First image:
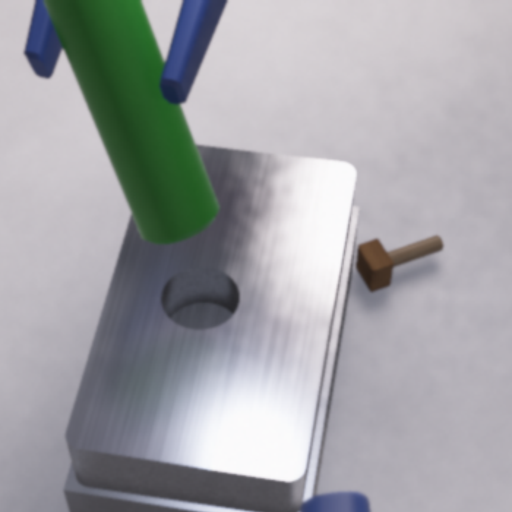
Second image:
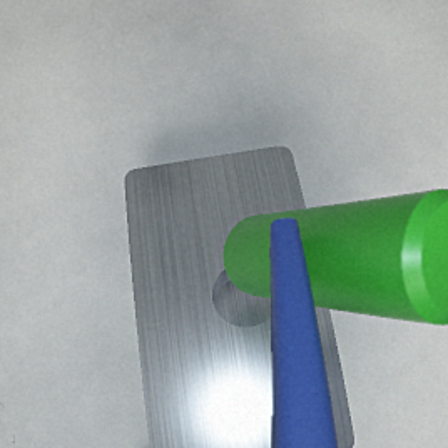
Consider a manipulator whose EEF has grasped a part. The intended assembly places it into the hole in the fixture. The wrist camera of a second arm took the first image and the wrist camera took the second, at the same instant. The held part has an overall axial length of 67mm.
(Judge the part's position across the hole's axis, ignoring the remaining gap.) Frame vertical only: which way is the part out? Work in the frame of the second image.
Toward the top
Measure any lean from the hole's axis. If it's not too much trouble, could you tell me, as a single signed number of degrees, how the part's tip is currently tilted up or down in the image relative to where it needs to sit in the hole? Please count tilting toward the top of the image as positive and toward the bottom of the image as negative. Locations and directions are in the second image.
+18°
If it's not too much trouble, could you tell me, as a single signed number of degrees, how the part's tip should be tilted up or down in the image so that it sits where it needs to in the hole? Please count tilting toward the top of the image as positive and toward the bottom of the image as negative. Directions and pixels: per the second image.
-18°
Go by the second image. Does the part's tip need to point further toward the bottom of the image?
Yes
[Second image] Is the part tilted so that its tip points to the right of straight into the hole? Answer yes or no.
no
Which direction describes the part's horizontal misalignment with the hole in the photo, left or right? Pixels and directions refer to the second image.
Right
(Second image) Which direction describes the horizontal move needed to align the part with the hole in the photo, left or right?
Left
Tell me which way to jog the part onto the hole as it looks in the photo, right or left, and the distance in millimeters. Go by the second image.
Left, 2.7 millimeters
